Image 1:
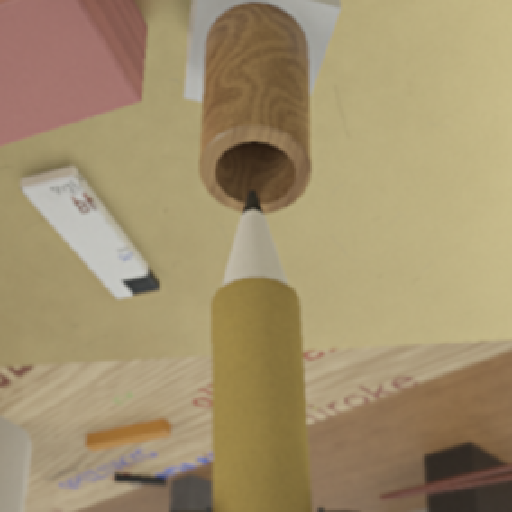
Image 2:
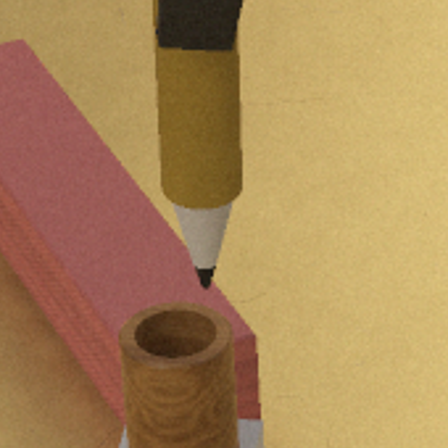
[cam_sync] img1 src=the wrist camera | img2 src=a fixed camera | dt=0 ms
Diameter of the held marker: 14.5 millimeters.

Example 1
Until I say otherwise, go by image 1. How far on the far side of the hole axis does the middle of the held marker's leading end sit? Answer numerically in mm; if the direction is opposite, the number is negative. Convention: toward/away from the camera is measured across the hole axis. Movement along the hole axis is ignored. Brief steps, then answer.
Image 1: leading end at (252, 193), hole at (255, 174)
Image 2: leading end at (206, 286), hole at (175, 333)
Let g be the gap along the axis, d the offset away from image 1's camera, and s the offset to the right in image 1
s ≈ -0.5 mm
In image 1 it looks 2.8 mm out along the axis: 0.72 g + 0.7 d = 2.8
In image 2 it looks 6.1 mm across the axis (right is positive): -1.0 d - 0.01 s = 6.1
Solving: g = 9.8 mm, d = -6.1 mm
Answer: -6.1

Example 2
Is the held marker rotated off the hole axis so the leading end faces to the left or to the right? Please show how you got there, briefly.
Leading end at (252, 193)
50 mm back along its center line: (261, 459)
If it were straight, that would be at (248, 461)
The difference has a component of 12.9 px to the right
At about 6.65 px/mm, that's 12.9 / 6.65 = 1.9 mm
Its rear end leans asin(1.9 / 50) = 2° that way, so its leading end points to the left
Answer: left
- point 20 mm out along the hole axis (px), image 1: (254, 265)
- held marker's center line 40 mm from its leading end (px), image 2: (199, 107)
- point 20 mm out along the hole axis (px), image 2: (169, 245)
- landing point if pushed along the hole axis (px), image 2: (208, 329)
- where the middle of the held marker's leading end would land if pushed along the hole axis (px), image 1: (252, 147)

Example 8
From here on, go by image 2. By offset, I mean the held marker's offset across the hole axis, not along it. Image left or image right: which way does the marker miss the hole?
Image right

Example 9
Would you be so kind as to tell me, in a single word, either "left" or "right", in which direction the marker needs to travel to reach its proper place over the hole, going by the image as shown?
left
